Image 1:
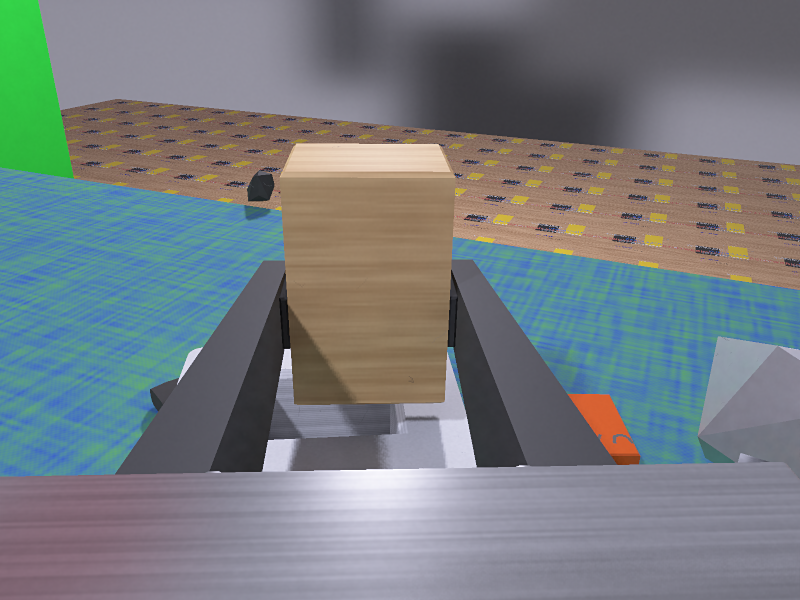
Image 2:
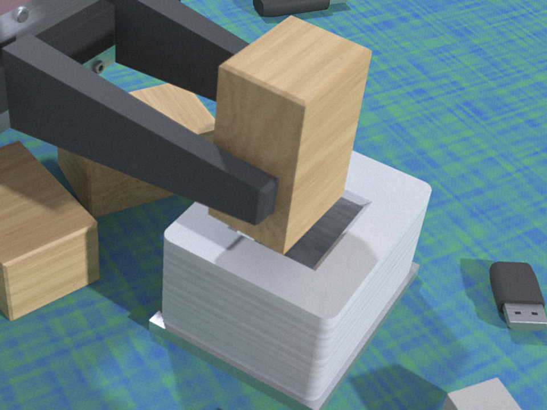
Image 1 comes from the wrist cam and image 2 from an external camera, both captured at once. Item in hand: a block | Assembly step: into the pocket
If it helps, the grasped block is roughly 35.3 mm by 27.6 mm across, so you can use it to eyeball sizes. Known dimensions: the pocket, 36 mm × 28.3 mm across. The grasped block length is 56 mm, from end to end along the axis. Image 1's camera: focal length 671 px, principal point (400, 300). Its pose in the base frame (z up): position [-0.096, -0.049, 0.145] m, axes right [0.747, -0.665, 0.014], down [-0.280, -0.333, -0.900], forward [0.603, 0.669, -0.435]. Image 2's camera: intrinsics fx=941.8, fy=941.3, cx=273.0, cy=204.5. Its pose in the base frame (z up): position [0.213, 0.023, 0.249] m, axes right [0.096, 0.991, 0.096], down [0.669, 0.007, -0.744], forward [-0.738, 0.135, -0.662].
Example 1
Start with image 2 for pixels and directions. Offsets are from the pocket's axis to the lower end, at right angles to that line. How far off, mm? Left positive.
8.3 mm

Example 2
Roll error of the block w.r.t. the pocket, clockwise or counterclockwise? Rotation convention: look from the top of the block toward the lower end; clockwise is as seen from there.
Clockwise

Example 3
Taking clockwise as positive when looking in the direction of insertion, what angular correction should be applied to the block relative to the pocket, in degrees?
-3°

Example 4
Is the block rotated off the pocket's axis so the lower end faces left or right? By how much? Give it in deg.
0 degrees

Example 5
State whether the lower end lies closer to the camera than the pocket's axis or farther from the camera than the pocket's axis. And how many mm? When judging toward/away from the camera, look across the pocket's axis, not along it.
Closer, 8.5 mm

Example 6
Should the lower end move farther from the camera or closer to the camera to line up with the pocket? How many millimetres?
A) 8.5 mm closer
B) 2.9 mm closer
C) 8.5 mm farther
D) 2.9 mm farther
C
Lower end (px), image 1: (369, 375)
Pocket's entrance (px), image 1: (326, 399)
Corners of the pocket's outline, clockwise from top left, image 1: (262, 373), (390, 368), (399, 428), (251, 435)
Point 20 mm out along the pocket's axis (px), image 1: (324, 332)
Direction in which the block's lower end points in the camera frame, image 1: [-0.01, 0.90, 0.43]
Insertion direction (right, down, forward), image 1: [-0.01, 0.90, 0.43]
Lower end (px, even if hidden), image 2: (276, 206)
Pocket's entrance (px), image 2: (301, 214)
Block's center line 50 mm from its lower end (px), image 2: (295, 73)
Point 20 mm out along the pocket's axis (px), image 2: (309, 167)
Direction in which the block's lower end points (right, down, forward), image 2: [-0.10, 0.74, 0.66]
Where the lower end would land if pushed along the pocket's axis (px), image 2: (273, 228)
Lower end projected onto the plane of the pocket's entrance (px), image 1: (369, 406)

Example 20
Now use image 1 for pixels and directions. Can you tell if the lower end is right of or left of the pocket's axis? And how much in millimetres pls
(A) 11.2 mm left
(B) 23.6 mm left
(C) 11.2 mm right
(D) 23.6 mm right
C

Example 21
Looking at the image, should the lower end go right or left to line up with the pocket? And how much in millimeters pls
Left, 11.2 mm

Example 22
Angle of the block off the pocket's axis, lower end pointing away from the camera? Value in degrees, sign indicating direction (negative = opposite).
0
